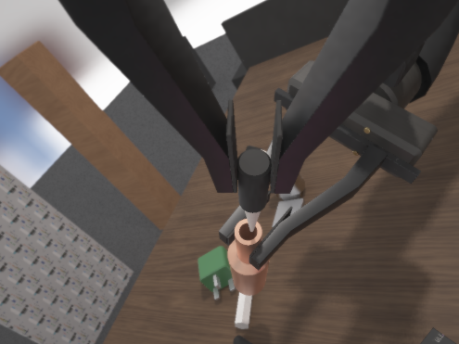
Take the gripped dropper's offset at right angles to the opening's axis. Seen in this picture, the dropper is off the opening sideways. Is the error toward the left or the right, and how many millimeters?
Toward the right, 2.3 mm

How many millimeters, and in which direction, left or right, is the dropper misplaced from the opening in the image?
2.3 mm, right
